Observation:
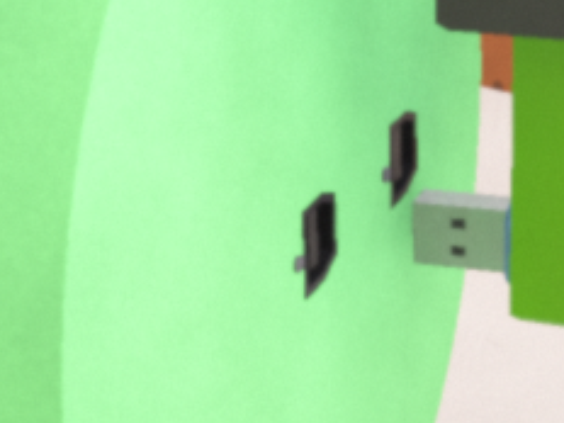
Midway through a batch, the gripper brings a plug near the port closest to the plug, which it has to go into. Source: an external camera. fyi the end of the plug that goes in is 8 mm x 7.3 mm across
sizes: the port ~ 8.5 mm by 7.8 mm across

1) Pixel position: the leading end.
(421, 221)
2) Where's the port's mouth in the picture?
(403, 154)
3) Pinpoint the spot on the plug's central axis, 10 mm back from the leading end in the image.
(501, 229)
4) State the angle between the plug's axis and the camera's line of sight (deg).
73 deg
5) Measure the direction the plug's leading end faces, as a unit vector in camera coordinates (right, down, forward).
[-0.90, -0.12, 0.41]
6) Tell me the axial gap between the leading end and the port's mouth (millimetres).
2.1 mm
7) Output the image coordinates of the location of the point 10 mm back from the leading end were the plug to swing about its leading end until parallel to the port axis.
(501, 230)
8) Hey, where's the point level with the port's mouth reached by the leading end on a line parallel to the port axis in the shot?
(405, 219)
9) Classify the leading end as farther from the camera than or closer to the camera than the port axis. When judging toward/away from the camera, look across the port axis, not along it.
farther
